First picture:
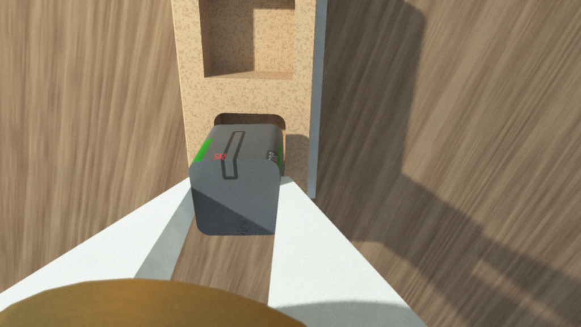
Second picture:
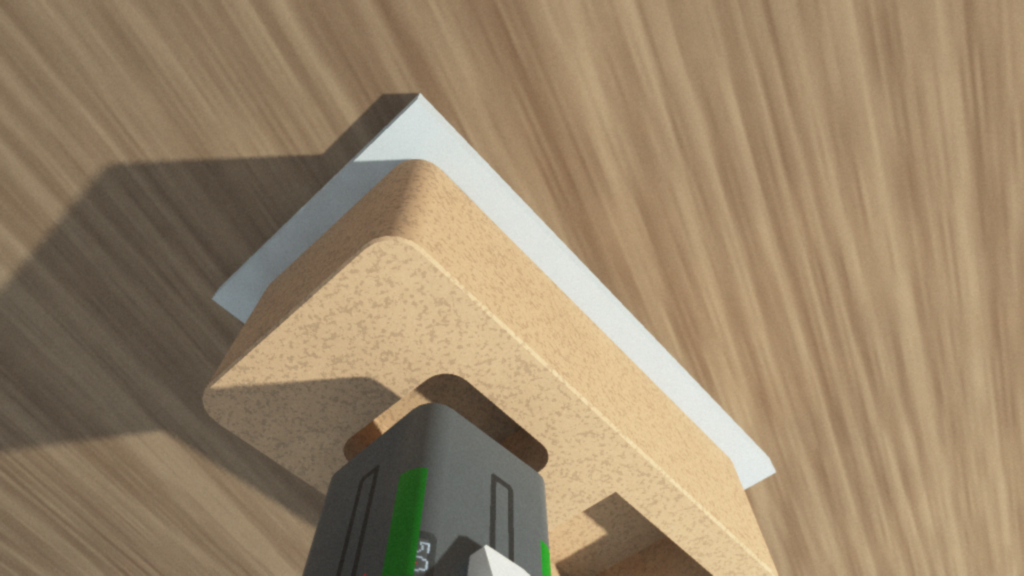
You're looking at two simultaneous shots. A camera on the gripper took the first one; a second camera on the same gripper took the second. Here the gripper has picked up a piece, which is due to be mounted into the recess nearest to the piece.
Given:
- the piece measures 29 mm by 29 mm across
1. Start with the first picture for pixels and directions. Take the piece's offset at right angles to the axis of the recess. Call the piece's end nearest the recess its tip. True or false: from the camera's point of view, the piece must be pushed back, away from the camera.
False
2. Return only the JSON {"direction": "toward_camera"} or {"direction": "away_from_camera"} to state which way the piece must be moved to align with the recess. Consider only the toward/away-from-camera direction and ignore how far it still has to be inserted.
{"direction": "toward_camera"}
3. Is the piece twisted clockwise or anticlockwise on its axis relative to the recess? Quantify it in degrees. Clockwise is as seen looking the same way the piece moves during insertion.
3° anticlockwise
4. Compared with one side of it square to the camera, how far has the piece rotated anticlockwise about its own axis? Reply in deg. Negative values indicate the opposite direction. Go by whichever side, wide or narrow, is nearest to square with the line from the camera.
+18
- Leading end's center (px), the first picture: x=247, y=158
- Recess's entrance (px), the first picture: x=250, y=147
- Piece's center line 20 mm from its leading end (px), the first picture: x=241, y=181
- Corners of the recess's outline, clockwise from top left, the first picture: x=213, y=112, x=285, y=114, x=284, y=178, x=217, y=177
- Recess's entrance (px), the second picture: x=446, y=455
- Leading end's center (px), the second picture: x=437, y=485
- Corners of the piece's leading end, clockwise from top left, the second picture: x=319, y=485, x=431, y=393, x=555, y=485, x=442, y=562
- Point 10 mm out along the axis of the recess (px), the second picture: x=442, y=496
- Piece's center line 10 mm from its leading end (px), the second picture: x=432, y=533
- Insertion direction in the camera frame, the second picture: [-0.01, -0.51, 0.86]
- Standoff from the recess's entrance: 8 mm
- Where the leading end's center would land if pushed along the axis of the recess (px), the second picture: x=441, y=451
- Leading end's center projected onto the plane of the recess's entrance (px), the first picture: x=250, y=149
